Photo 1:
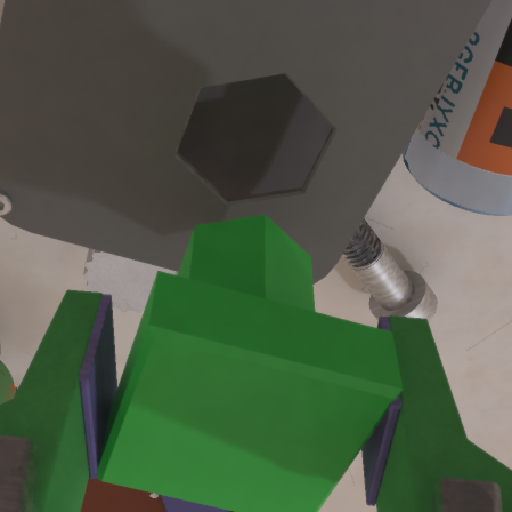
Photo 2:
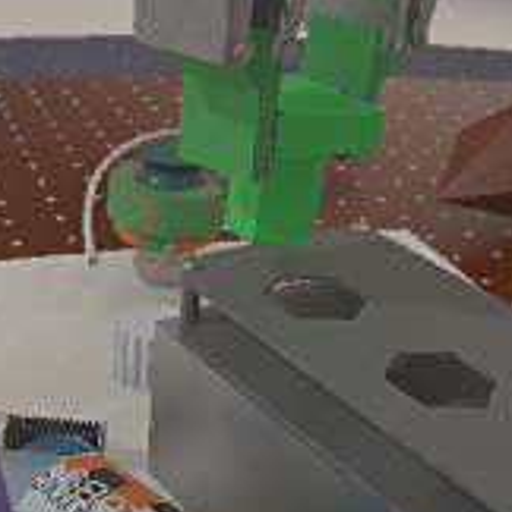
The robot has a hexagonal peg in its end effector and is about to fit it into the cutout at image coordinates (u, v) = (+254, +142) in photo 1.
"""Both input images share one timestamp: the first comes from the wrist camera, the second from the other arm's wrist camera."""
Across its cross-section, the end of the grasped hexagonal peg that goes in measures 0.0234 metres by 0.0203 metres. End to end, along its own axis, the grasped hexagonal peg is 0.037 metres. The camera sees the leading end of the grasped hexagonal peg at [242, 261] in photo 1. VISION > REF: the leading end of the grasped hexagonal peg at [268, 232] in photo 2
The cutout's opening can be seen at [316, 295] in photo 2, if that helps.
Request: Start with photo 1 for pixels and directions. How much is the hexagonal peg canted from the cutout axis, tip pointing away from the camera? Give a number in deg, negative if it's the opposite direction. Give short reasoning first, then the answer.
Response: Tip at [242, 261]
30 mm back along its center line: [238, 400]
If it were straight, that would be at [246, 402]
The difference has a component of 2.0 px closer to the camera
At about 4.59 px/mm, that's 2.0 / 4.59 = 0.4 mm
Its tail end leans asin(0.4 / 30) = 1° that way, so its tip points farther from the camera
=> 1

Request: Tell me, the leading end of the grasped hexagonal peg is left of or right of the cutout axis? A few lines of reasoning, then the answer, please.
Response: Tip at [242, 261], cutout at [254, 142]
Gap along the axis ≈ 11.1 mm
Pushed straight in, it lands at [241, 222]
Its miss has a component of 15.4 px left
Scale that way ≈ 5.66 px/mm
Offset = 15.4 / 5.66 = 2.7 mm
=> Left

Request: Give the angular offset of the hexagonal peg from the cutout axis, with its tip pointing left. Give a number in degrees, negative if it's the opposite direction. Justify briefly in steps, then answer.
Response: Tip at [242, 261]
30 mm back along its center line: [238, 400]
If it were straight, that would be at [246, 402]
The difference has a component of 8.2 px left
At about 7.08 px/mm, that's 8.2 / 7.08 = 1.2 mm
Its tail end leans asin(1.2 / 30) = 2° that way, so its tip points right
=> -2

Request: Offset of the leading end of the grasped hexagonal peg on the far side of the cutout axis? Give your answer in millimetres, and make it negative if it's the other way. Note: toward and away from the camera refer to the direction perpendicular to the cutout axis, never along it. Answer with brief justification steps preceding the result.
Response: Photo 1: tip at [242, 261], cutout at [254, 142]
Photo 2: tip at [268, 232], cutout at [316, 295]
Let g be the gap along the axis, d the offset away from photo 1's camera, and s the offset to the right in photo 1
s ≈ -2.7 mm
In photo 1 it looks 20.3 mm out along the axis: 0.54 g + 0.84 d + 0.02 s = 20.3
In photo 2 it looks 14.1 mm out along the axis: 0.9 g + 0.18 d - 0.4 s = 14.1
Solving: g = 11.0 mm, d = 17.1 mm
=> 17.1

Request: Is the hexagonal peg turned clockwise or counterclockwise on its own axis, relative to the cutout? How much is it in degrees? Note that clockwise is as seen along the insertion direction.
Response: 2° counterclockwise
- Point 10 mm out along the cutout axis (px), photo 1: [255, 176]
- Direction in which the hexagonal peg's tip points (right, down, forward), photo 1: [0.07, -0.59, 0.80]
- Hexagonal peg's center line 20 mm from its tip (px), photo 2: [280, 158]
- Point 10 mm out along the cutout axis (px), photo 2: [322, 259]
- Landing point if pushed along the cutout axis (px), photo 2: [263, 271]
